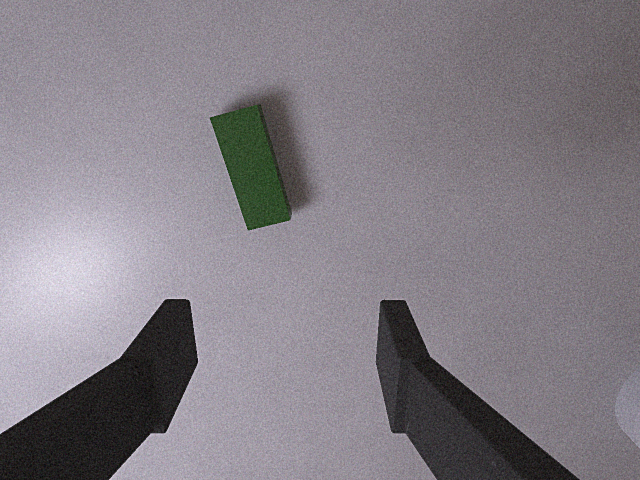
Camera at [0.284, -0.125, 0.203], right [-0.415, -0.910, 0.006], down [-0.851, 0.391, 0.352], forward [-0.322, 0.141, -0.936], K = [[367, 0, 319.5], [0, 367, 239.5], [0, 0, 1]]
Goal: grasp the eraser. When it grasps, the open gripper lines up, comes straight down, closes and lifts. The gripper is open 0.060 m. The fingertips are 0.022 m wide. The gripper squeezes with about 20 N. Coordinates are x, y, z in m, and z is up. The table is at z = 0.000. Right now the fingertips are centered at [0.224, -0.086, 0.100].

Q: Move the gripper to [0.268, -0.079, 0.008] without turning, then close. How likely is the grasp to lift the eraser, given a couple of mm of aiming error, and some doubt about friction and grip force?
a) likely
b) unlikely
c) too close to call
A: a

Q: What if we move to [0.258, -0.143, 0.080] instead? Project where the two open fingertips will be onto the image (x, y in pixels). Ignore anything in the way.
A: [310, 153] and [493, 154]

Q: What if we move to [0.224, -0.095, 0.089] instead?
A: [226, 304] and [396, 305]

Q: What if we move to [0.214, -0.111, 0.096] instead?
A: [277, 320] and [454, 320]

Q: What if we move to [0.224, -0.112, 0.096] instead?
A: [266, 297] and [449, 297]

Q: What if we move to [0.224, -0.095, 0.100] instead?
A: [218, 322] and [403, 322]

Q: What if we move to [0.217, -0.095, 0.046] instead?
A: [256, 267] and [384, 268]

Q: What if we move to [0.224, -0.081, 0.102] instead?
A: [182, 340] and [366, 341]
